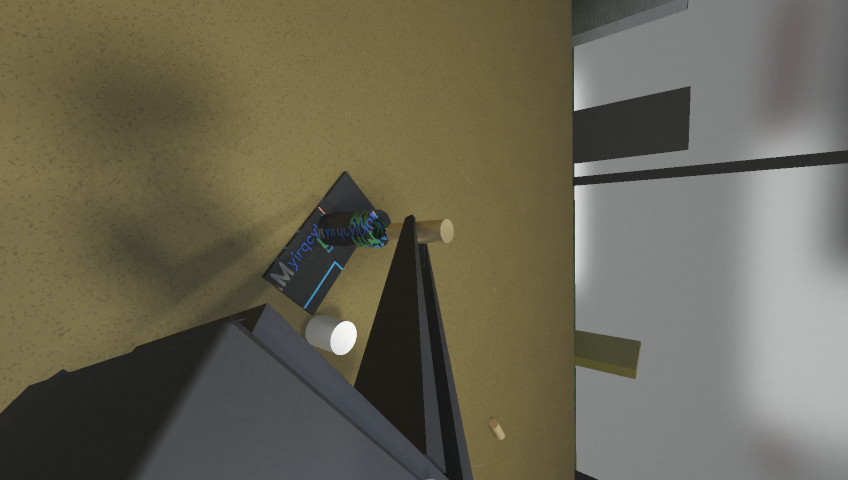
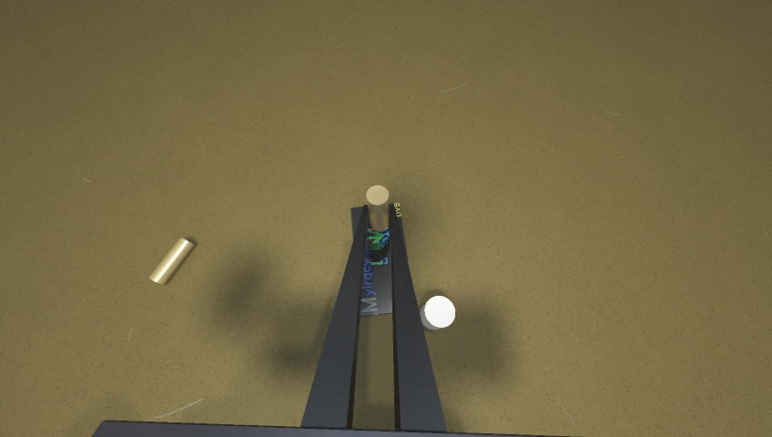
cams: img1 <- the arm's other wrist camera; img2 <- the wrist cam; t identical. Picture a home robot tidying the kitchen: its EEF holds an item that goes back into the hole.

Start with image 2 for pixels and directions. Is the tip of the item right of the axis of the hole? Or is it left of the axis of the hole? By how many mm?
Right, 3.2 mm
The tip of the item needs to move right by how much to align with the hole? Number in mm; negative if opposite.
-3.2
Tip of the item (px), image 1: (393, 233)
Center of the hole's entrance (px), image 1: (379, 228)
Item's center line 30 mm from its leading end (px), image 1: (438, 231)
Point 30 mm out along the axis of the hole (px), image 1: (422, 228)
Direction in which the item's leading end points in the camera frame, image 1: [-0.76, 0.01, 0.65]
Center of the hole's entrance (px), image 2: (374, 227)
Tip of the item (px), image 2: (379, 222)
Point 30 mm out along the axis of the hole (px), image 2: (374, 207)
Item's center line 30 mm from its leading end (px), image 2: (377, 199)
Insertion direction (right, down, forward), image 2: [0.00, 0.40, 0.92]
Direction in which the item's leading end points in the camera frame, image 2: [0.05, 0.40, 0.91]
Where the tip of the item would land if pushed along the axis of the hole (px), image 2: (379, 228)
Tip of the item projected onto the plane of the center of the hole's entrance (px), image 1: (381, 233)
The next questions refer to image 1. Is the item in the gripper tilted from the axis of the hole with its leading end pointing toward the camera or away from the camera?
Away
